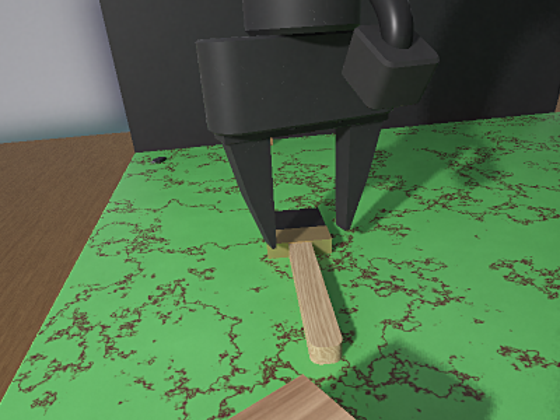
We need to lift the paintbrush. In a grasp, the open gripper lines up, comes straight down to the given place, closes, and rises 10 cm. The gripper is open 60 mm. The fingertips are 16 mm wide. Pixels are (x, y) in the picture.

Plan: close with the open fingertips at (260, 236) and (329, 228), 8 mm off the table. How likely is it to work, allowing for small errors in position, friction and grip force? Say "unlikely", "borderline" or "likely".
likely
